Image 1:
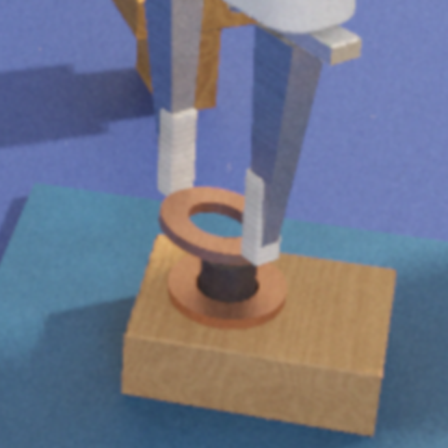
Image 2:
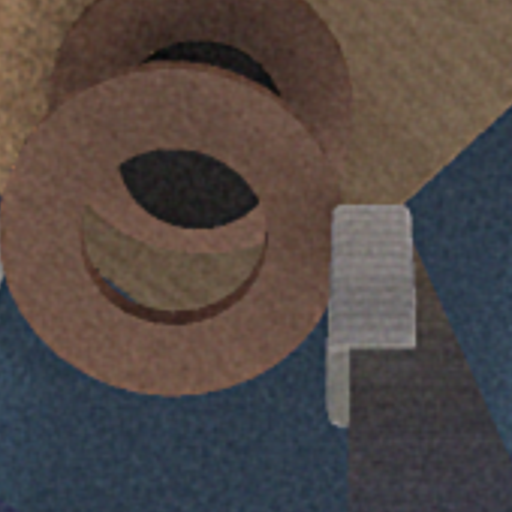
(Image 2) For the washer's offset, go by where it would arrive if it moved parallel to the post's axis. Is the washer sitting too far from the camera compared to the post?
Yes
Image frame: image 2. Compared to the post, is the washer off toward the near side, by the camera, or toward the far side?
Toward the far side, 4.2 mm.
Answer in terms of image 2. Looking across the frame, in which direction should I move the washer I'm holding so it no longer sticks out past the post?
To the right.
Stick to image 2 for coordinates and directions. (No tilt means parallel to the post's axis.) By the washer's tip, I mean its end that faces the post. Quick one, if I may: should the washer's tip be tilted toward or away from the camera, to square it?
Toward
